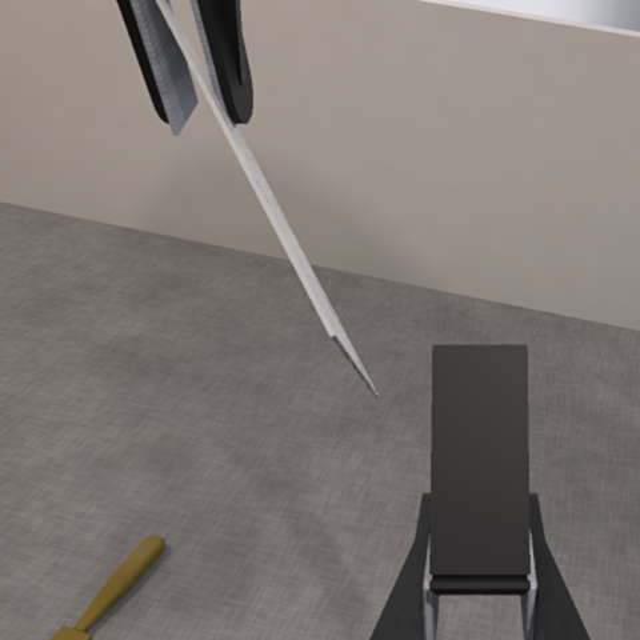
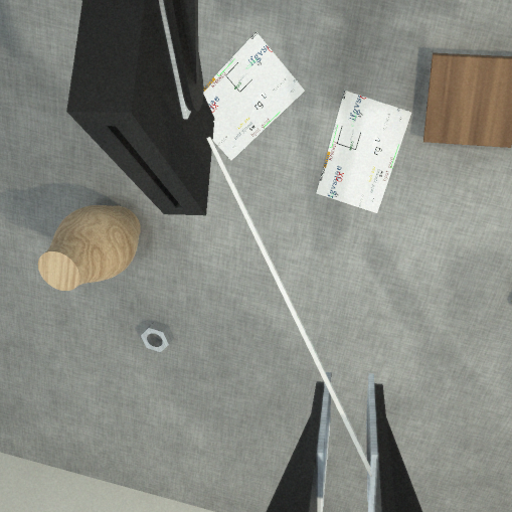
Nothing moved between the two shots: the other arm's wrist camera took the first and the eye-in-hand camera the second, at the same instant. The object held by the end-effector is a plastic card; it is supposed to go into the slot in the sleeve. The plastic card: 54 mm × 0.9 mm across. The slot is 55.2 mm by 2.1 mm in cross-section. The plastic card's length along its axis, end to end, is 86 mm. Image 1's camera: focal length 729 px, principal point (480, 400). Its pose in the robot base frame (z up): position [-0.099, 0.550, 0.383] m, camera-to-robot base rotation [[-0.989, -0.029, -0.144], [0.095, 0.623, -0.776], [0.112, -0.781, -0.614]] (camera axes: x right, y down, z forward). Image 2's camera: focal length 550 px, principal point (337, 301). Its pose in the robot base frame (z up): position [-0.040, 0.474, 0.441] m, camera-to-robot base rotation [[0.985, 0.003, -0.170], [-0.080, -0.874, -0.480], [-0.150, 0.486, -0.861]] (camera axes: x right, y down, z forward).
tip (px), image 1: (359, 373)
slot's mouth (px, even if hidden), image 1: (480, 389)
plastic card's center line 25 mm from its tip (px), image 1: (305, 269)
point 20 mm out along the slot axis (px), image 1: (480, 296)
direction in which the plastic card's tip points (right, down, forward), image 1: [0.47, 0.86, -0.16]
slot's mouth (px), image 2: (150, 174)
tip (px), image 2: (231, 183)
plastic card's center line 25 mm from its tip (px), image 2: (268, 259)
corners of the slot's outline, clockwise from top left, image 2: (107, 126), (115, 127), (182, 208), (176, 207)
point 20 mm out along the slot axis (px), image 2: (143, 240)
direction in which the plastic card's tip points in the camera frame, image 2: [-0.44, -0.88, 0.19]
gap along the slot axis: 3.0 mm
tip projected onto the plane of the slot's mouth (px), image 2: (232, 173)
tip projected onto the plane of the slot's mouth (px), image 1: (358, 387)
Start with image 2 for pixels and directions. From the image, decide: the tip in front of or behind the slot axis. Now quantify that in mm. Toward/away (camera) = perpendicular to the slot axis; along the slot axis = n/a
9.3 mm in front
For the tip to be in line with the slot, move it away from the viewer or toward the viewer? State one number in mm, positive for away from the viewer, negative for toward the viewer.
+9.3
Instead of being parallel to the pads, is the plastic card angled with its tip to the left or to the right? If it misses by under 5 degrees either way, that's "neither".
left
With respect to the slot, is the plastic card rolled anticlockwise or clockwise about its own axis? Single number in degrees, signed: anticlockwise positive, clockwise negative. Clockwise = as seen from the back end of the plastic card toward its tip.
0.0
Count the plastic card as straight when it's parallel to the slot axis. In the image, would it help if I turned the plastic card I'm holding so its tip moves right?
Yes
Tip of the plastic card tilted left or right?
Left
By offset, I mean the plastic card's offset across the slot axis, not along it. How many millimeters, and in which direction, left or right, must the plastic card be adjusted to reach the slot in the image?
22.6 mm, left
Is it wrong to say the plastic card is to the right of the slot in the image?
No
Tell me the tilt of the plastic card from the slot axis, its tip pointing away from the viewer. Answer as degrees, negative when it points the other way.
+9.8
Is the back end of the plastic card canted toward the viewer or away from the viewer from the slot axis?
toward
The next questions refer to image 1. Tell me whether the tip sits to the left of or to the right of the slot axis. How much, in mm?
24.4 mm left
